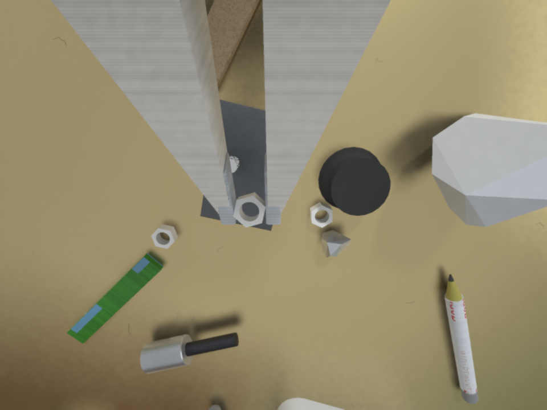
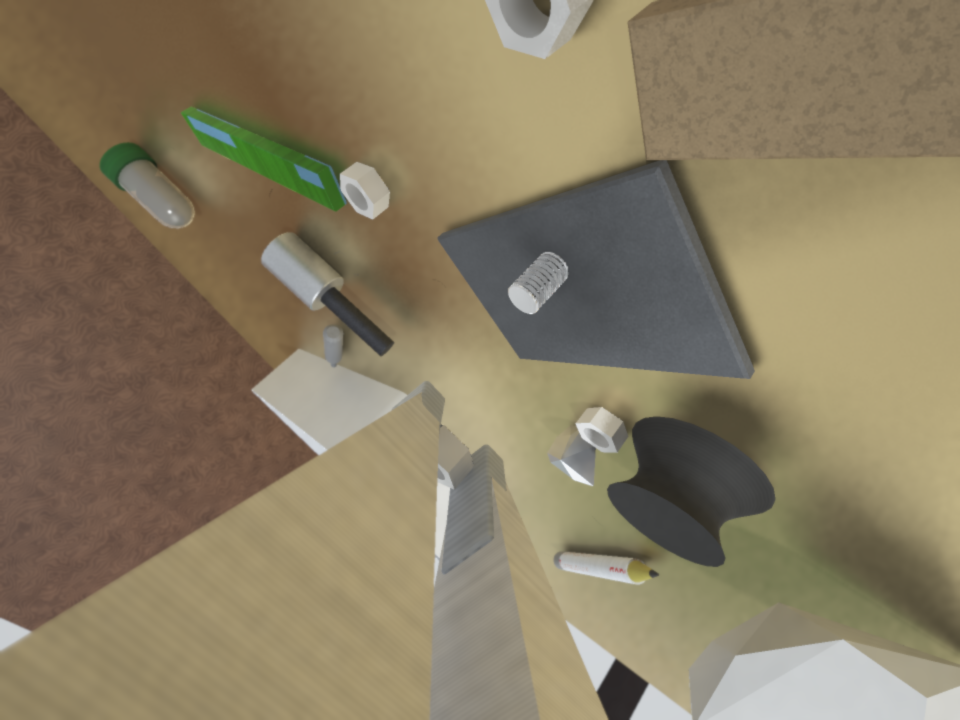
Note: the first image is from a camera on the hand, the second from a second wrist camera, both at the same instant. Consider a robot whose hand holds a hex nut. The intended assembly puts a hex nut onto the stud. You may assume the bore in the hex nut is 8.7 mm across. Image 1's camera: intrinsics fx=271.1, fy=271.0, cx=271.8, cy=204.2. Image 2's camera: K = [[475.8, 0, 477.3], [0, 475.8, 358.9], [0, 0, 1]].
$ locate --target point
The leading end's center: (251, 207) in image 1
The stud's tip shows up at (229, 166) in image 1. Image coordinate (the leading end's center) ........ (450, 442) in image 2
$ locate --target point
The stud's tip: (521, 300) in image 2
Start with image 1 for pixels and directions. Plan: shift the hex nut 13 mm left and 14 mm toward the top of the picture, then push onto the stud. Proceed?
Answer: No. Tilt the hex nut's back end 3 deg right and 4 deg toward the bottom of the picture, pivoting on its leading end. Then make that move, and guide it straight on.
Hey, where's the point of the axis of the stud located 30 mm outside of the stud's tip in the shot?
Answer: (219, 179)
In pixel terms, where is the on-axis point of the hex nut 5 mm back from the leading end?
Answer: (249, 210)
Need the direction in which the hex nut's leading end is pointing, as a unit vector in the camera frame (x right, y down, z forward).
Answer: [0.05, -0.25, 0.97]
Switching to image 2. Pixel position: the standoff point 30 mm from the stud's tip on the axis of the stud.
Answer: (426, 401)
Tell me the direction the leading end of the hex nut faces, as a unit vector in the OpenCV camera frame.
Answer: [0.64, -0.63, 0.44]
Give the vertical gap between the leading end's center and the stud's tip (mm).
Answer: 29 mm
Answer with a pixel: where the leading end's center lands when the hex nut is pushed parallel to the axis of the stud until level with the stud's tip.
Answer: (528, 354)
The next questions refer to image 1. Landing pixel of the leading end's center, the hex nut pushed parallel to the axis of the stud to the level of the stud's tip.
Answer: (255, 190)
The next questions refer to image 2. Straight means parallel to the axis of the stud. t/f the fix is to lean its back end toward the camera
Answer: false
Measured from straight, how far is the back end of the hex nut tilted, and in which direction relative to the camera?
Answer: 4°, toward the camera
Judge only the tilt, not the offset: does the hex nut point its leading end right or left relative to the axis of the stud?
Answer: right
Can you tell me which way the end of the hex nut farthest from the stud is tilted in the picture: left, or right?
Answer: Left
